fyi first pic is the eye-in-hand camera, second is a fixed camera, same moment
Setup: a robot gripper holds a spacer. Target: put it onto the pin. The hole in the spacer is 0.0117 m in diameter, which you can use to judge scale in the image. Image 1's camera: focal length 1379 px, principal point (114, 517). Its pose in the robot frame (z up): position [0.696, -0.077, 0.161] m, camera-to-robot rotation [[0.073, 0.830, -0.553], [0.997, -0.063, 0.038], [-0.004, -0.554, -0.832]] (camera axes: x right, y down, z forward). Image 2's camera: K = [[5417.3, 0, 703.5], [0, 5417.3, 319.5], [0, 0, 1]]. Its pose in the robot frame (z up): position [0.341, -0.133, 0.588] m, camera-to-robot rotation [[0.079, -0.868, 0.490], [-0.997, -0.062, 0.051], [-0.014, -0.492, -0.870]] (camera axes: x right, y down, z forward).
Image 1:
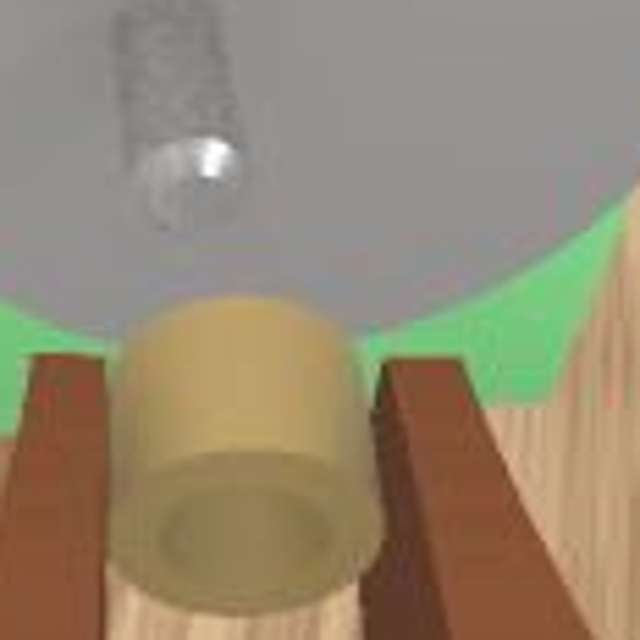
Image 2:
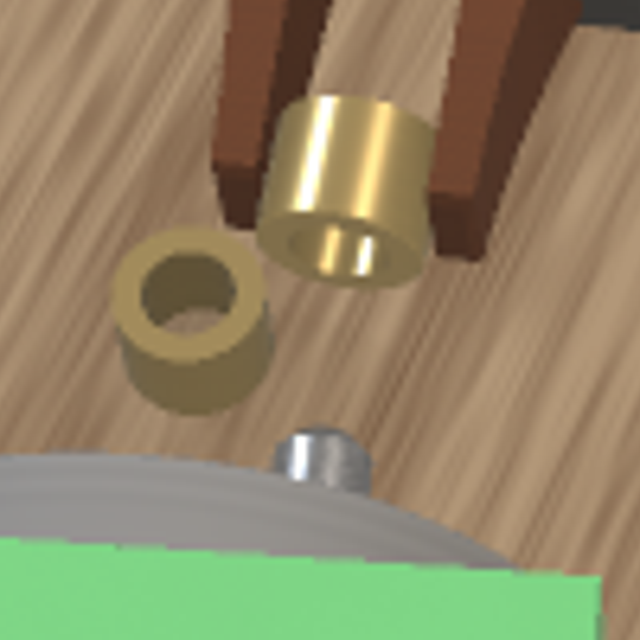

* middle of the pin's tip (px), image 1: (191, 204)
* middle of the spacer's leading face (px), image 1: (235, 387)
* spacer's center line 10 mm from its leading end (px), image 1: (241, 491)
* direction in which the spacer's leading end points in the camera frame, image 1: [0.01, -0.79, 0.62]
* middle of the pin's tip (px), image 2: (325, 441)
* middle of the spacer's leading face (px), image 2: (339, 251)
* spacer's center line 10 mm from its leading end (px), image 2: (356, 170)
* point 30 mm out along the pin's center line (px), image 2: (356, 200)
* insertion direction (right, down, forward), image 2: [-0.08, 0.87, -0.49]
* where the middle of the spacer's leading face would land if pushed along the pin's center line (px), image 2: (316, 429)
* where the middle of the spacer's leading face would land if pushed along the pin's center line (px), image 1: (203, 181)
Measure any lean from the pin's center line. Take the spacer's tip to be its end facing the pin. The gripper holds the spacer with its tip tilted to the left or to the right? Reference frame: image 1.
The tip is tilted to the right.
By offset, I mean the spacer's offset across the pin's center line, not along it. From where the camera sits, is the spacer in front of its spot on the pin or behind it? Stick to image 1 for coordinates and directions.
in front
